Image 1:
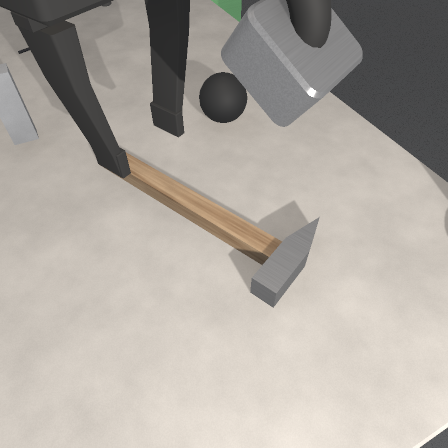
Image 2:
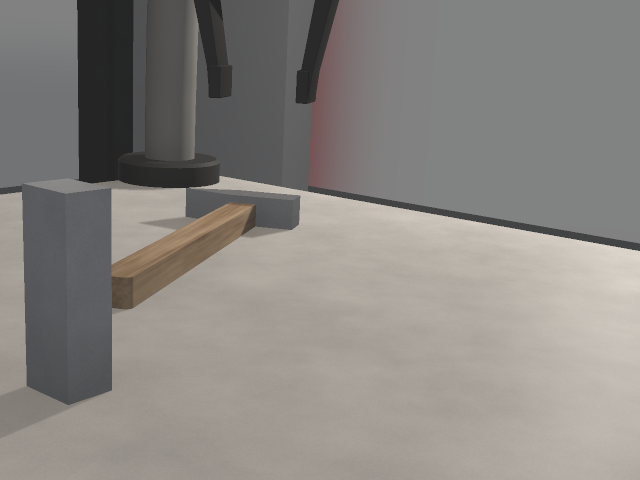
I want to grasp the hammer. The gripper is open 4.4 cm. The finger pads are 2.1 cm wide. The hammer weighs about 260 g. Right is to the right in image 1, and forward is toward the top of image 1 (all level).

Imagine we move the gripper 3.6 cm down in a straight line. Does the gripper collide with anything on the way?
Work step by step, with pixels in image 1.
Path of the gripper's tip: (143, 147) to (151, 186)
Height above the table: 9.5 cm to 5.9 cm
Nothing is in the way.
Answer: No.
